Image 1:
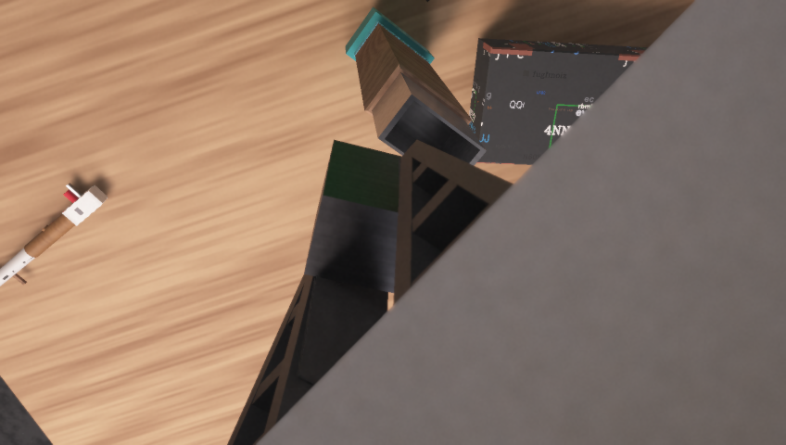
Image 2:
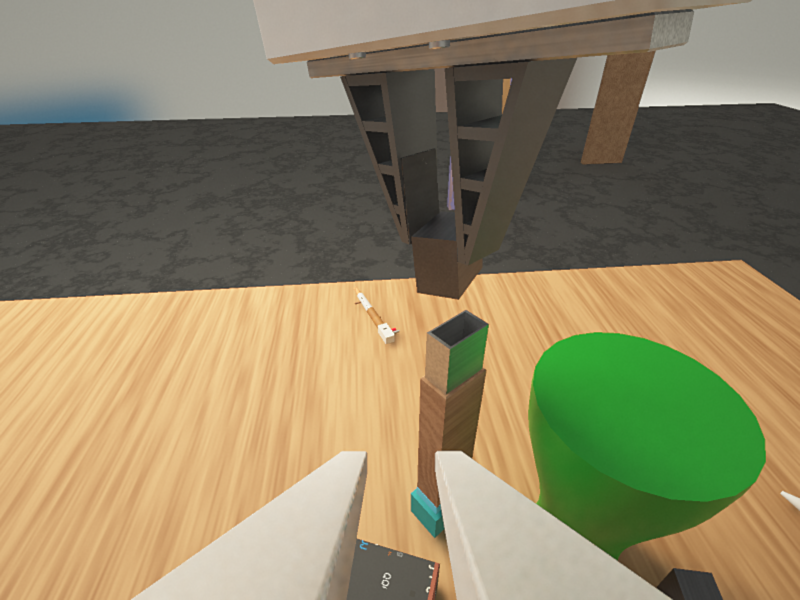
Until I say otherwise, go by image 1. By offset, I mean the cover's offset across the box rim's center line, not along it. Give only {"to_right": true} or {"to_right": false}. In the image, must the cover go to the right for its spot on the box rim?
{"to_right": true}
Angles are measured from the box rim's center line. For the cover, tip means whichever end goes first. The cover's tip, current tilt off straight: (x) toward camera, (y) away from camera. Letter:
x
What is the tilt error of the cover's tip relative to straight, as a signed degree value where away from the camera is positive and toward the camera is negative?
-5°
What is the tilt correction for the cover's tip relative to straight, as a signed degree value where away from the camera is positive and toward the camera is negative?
+5°
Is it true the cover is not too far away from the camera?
No
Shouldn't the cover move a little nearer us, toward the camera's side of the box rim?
Yes
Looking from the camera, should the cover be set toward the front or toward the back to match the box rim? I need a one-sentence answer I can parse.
It should be set toward the front.
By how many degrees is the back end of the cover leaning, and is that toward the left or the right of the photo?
7°, toward the left.
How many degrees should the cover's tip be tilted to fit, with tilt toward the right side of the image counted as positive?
-7°
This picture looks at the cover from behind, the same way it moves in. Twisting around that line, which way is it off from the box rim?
Counterclockwise.
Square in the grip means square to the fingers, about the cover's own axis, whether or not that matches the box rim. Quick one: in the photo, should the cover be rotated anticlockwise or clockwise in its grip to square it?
It should be rotated clockwise in its grip.
